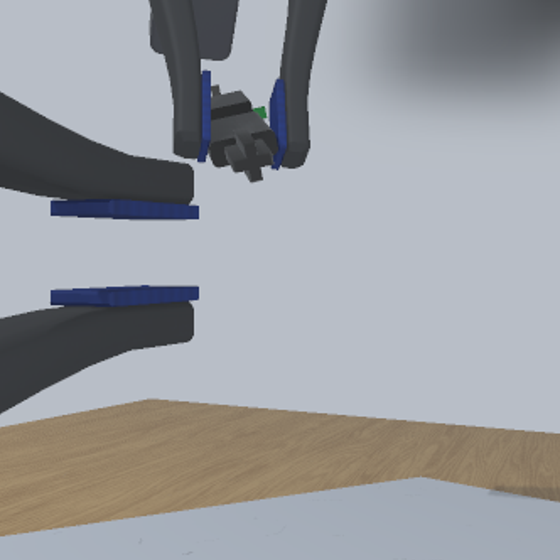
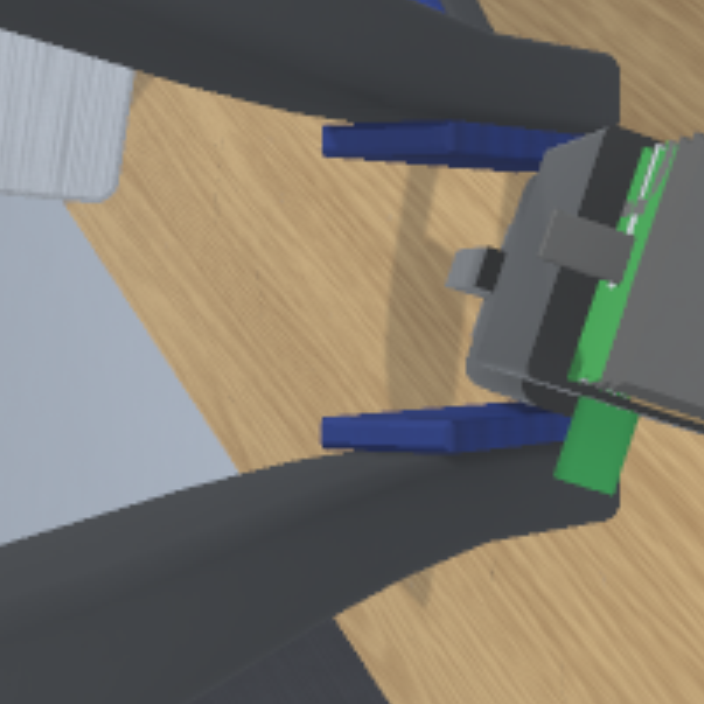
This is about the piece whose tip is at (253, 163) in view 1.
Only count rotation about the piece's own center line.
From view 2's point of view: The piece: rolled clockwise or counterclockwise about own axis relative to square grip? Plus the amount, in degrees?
clockwise, 19 degrees
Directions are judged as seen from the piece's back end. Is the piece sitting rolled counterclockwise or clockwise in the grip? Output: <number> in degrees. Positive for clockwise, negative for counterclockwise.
19
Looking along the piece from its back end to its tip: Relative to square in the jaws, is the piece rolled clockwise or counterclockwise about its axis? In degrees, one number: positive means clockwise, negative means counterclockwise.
19
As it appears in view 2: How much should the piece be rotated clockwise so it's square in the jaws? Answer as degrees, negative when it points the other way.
-19
